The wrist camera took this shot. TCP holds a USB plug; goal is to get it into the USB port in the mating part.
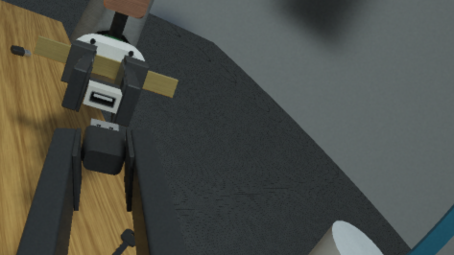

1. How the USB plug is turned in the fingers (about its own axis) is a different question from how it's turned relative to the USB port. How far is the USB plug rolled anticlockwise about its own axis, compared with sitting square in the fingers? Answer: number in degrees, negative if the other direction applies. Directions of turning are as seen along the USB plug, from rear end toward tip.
-14
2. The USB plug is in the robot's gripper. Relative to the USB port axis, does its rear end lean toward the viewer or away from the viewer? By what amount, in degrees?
Away, 5°
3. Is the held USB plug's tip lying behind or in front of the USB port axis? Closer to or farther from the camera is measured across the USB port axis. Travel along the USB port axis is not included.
Behind
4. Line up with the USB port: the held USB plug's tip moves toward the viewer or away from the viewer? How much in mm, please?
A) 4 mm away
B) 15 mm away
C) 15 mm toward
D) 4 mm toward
D
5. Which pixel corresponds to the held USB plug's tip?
[103, 125]
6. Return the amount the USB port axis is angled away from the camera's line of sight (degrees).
15°
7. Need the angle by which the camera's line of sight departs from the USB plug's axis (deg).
24°
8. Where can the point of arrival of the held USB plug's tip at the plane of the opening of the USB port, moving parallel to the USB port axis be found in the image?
[102, 108]
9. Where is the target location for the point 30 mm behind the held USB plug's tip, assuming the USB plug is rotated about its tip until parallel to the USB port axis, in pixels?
[105, 153]
